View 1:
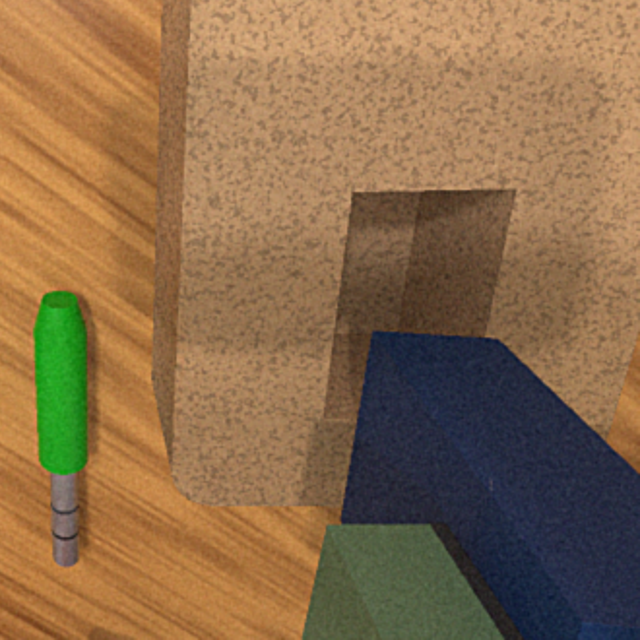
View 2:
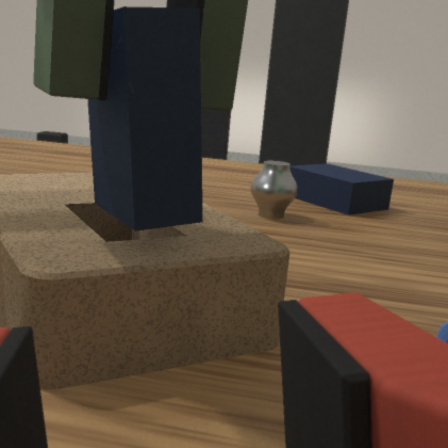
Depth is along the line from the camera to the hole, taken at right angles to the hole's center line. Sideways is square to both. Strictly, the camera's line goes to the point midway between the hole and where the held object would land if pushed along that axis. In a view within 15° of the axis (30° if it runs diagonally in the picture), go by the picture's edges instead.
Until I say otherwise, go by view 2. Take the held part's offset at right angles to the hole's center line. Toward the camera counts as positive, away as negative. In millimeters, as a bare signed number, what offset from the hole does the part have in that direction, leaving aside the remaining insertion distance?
17

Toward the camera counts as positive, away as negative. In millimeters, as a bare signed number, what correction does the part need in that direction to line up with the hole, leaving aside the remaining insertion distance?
-17

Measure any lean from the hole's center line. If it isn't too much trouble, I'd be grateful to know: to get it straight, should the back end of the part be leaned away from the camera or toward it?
Toward

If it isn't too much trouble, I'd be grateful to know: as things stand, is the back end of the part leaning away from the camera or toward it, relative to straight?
Away

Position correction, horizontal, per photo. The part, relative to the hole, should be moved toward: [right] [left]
Left

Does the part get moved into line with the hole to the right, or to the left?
left

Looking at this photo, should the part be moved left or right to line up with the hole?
It should be moved left.

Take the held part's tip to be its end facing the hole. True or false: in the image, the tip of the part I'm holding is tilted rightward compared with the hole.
True
